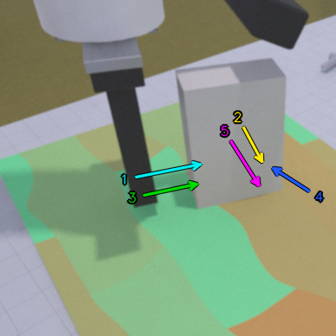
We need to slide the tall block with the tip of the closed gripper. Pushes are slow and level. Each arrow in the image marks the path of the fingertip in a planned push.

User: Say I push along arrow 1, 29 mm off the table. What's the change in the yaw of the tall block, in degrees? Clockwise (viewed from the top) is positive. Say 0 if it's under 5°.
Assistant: 0
